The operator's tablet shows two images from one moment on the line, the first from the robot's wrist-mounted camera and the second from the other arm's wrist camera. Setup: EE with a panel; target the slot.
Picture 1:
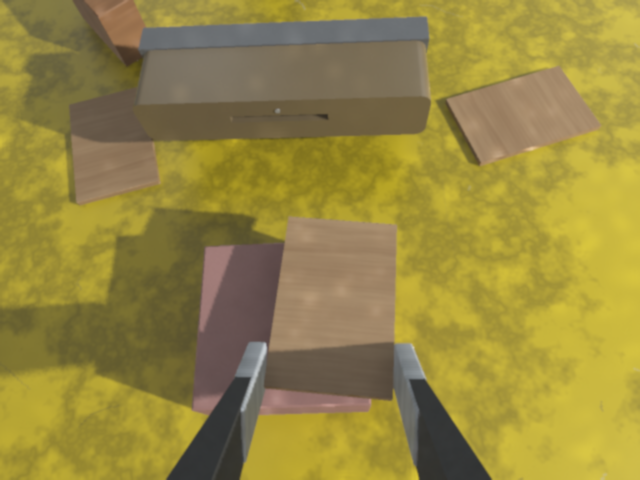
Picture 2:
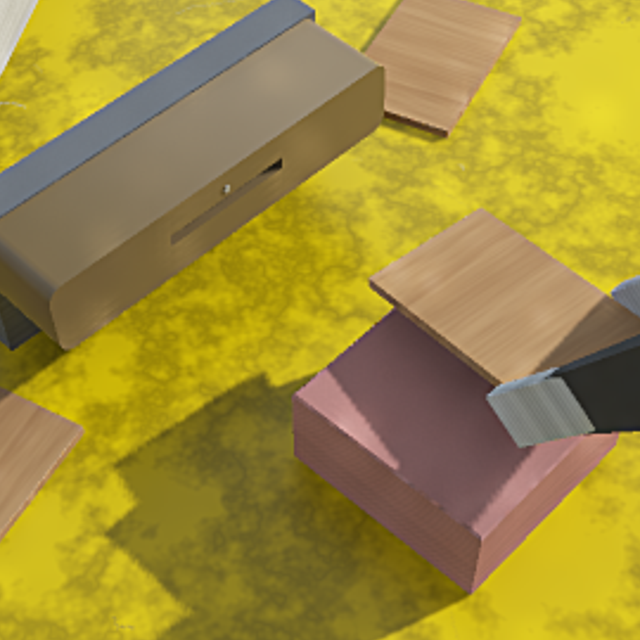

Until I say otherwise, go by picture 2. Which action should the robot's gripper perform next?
Swing the panel's back end 7° away from the camera, pivoting on its tip. Turn it 2° counterclockwise, as seen from its back end. Move the panel 20.4 mm down in the image and 13.8 mm towards the camera. Then guide it straight in.
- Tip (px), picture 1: (342, 222)
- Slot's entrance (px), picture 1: (279, 118)
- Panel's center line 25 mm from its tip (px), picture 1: (336, 287)
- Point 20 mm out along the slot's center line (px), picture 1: (276, 161)
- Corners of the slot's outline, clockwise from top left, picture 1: (229, 116), (328, 113), (328, 119), (231, 122)
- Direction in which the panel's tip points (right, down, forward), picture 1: [0.10, -0.87, 0.48]
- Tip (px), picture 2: (425, 245)
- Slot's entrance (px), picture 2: (227, 201)
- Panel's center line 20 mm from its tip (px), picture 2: (482, 287)
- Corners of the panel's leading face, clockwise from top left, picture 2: (367, 277), (480, 206), (479, 215), (367, 286)
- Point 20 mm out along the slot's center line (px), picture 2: (281, 242)
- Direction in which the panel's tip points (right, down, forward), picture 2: [-0.63, -0.58, 0.52]
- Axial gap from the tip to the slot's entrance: 46.0 mm
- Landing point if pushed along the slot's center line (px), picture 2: (296, 153)
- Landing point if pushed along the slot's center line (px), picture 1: (341, 117)
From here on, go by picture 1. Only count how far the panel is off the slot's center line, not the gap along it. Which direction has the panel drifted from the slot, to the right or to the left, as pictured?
It has drifted to the right.
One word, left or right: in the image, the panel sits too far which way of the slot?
right
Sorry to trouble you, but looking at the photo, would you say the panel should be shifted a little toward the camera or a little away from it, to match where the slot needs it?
away
